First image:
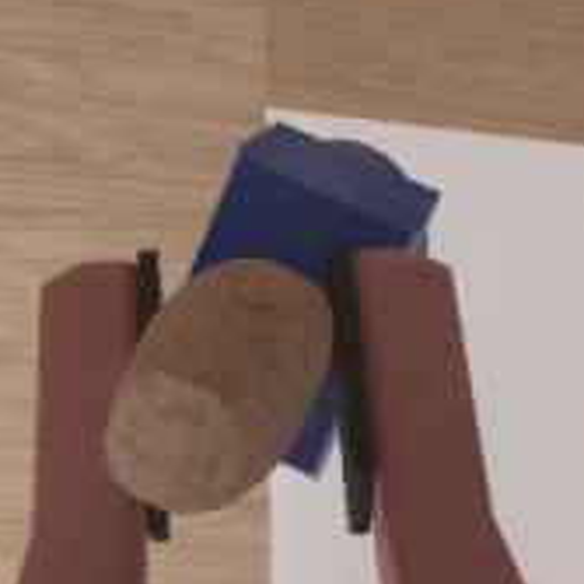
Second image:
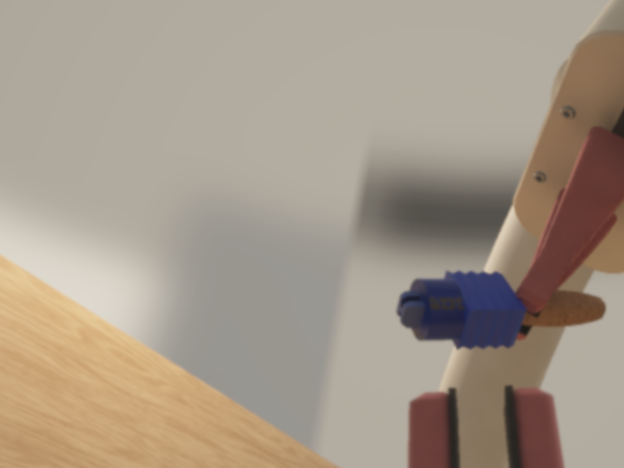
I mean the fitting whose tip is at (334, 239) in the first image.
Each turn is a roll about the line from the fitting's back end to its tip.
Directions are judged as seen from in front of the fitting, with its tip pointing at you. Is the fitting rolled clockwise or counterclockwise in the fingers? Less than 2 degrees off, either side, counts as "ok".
counterclockwise
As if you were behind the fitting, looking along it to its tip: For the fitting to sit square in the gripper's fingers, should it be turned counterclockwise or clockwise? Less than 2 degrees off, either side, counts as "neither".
counterclockwise
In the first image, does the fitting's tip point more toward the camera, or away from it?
away
